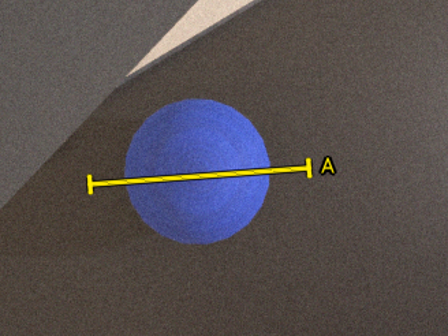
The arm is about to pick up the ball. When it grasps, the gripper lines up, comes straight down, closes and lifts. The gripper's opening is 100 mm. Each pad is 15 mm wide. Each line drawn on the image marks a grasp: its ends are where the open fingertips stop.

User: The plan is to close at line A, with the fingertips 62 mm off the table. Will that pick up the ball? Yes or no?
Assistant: No
